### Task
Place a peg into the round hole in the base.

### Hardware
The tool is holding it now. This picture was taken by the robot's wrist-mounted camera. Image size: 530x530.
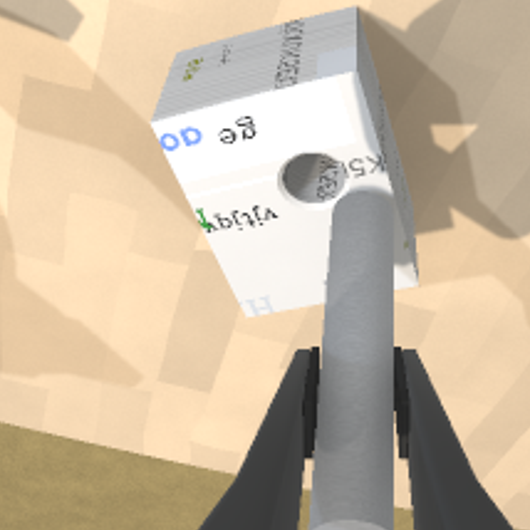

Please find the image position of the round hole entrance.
(313, 181)

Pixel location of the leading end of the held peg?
(362, 215)

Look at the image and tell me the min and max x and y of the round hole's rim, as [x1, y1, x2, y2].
[282, 156, 344, 206]

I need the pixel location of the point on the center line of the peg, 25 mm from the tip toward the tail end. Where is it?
(359, 301)

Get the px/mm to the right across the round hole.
5.0

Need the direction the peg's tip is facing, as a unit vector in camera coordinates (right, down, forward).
[0.03, -0.77, 0.64]

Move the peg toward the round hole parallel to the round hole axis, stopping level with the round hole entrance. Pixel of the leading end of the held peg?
(362, 206)

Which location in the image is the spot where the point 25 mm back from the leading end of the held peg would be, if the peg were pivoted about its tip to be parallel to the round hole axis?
(363, 301)

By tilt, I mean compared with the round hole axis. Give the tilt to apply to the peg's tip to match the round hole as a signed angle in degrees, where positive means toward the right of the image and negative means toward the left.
-2°

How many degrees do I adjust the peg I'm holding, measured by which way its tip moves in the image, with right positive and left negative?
-2°

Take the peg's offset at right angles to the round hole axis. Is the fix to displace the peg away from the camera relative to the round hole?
No

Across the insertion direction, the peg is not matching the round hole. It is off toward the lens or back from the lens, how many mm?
Back from the lens, 6 mm.

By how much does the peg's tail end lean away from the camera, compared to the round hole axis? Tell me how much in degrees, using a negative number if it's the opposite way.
0
